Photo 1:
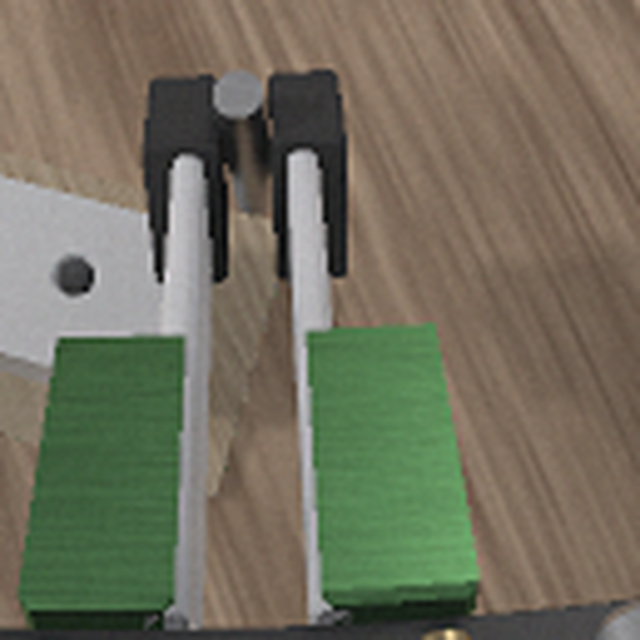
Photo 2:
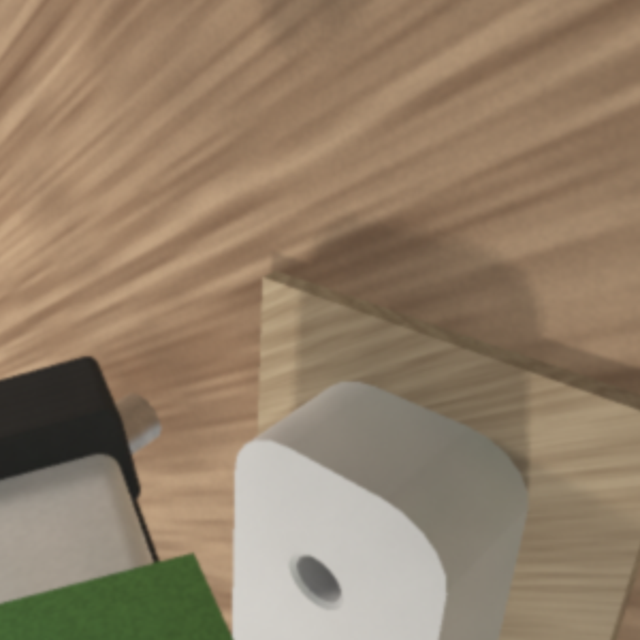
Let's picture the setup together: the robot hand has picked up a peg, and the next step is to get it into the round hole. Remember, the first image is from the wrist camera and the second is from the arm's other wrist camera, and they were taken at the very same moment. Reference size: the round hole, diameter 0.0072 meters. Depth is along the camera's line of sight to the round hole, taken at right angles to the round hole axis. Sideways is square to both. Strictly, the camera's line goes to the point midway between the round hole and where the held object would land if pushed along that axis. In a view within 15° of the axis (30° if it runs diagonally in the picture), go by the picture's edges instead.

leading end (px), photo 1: (255, 196)
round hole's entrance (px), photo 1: (74, 275)
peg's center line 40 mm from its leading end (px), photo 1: (238, 97)
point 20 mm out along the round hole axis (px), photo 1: (53, 239)
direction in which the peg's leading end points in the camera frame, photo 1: [0.07, 0.40, 0.91]
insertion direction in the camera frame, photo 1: [0.04, 0.43, 0.90]
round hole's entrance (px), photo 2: (315, 581)
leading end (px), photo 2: (141, 416)
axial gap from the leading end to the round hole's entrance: 17.0 mm
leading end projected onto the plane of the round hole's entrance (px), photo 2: (225, 367)
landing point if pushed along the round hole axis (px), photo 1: (258, 230)
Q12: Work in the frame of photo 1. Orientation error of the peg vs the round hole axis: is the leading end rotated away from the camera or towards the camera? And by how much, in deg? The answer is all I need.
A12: away, 1 deg
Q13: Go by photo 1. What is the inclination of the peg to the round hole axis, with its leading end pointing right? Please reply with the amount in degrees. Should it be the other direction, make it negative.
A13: 2
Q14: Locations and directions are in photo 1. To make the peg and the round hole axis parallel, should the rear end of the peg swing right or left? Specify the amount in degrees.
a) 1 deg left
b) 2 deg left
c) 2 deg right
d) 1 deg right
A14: c
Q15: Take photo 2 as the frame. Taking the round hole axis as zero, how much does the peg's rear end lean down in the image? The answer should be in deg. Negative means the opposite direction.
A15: 2
